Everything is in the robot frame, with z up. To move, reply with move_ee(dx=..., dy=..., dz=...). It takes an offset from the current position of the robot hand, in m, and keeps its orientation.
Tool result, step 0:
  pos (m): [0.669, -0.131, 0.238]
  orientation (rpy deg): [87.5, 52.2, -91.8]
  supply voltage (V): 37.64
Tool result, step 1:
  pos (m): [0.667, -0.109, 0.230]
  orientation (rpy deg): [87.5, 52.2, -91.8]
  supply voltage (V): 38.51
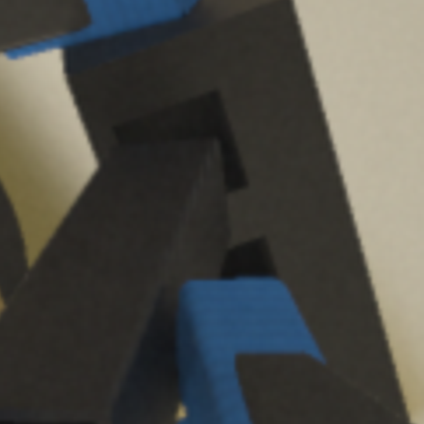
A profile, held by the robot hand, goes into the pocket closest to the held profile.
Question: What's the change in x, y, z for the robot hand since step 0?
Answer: [-0.002, 0.022, -0.008]
